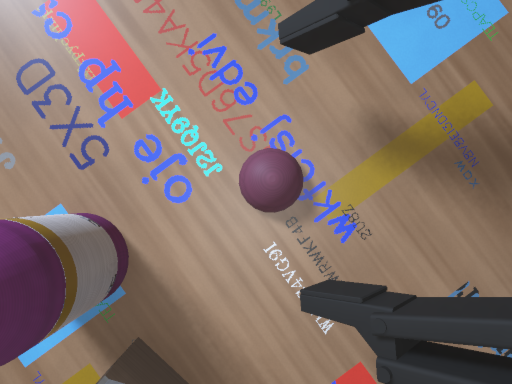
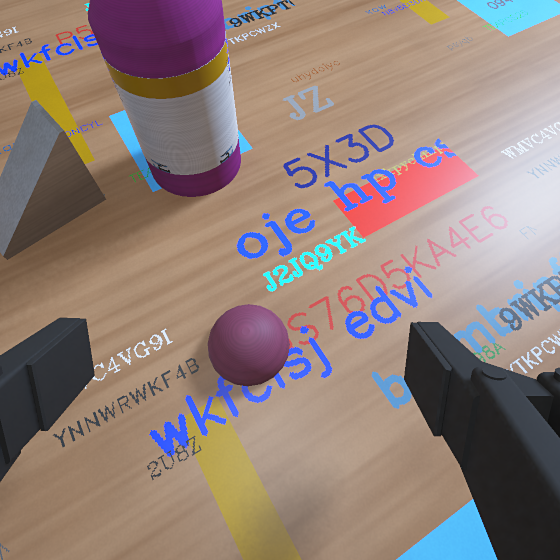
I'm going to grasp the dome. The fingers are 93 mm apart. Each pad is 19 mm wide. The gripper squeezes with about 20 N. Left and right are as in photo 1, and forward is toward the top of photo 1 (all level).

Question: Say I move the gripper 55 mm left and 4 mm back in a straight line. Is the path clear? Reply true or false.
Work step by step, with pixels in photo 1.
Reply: Path of the gripper's tip: (304, 166) to (164, 176)
Height above the table: 34 mm to 34 mm
Nothing is in the way.
Answer: true
